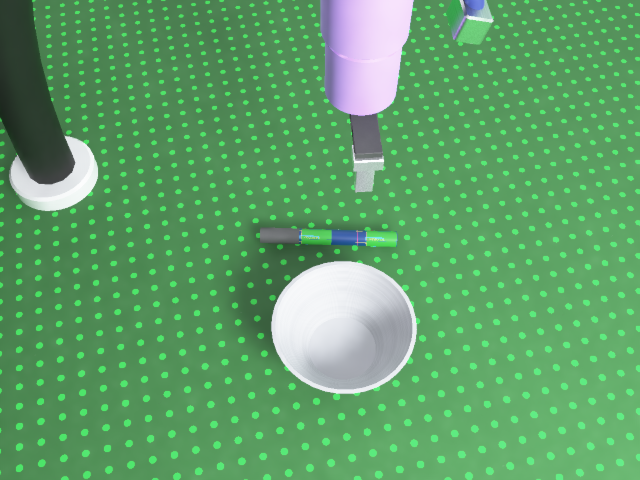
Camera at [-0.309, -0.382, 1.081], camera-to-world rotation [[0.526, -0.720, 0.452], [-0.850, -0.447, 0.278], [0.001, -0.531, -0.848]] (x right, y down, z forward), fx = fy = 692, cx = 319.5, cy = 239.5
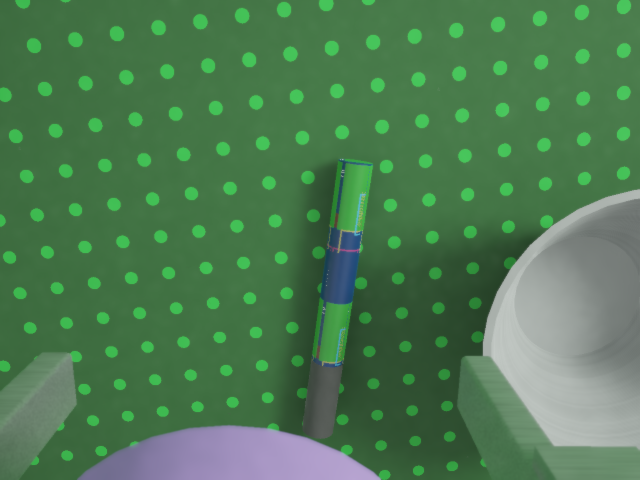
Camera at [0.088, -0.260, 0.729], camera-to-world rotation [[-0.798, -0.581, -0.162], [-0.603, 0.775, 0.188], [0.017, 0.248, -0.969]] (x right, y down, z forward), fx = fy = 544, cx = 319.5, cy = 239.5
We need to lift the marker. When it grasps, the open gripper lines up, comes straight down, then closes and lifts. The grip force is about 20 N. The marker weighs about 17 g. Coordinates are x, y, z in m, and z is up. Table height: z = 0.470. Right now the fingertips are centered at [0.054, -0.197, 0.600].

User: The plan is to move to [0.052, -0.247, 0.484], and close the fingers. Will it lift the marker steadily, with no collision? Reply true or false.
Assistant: false
